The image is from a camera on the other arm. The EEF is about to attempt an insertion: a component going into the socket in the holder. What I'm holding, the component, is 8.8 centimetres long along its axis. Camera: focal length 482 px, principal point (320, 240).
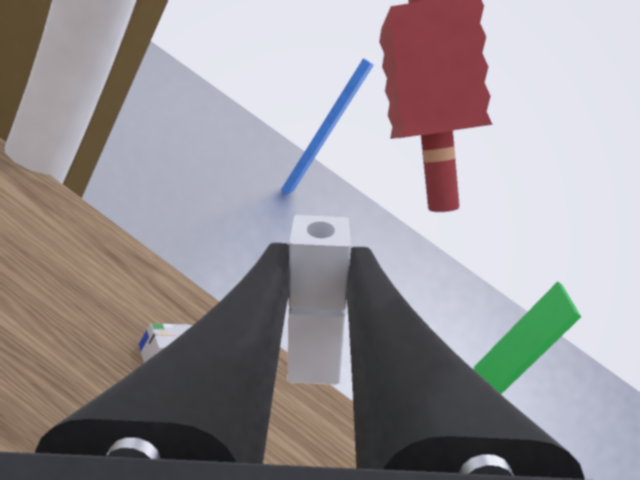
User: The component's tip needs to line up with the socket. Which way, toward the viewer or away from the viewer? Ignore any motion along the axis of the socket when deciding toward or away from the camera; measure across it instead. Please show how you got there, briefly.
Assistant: Tip at (443, 208), socket at (320, 229)
Gap along the axis ≈ 11.1 mm
Pushed straight in, it lands at (437, 249)
Its miss has a component of 8.5 px toward the viewer
Scale that way ≈ 1.6 px/mm
Offset = 8.5 / 1.6 = 5.3 mm
=> away
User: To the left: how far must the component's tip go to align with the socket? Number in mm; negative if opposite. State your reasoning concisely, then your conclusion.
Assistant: Tip at (443, 208), socket at (320, 229)
Gap along the axis ≈ 11.1 mm
Pushed straight in, it lands at (437, 249)
Its miss has a component of 117.5 px to the right
Scale that way ≈ 3.87 px/mm
Offset = 117.5 / 3.87 = 30.4 mm
=> 30.4
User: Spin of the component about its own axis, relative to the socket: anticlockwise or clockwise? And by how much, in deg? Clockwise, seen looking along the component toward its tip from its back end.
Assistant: anticlockwise, 1°
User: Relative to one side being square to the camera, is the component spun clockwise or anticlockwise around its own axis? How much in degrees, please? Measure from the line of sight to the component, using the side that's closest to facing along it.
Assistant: anticlockwise, 12°
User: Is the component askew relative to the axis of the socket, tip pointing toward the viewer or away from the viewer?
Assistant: toward
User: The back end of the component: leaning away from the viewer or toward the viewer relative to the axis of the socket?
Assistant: away
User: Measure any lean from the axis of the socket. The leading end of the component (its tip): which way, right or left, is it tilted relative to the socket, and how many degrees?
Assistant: Right, 12°
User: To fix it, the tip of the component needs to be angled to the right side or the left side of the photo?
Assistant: It needs to be angled to the left side.
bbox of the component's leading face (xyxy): [428, 205, 459, 212]
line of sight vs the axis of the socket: 66°
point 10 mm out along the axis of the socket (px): (322, 194)
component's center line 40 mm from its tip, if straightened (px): (473, 28)
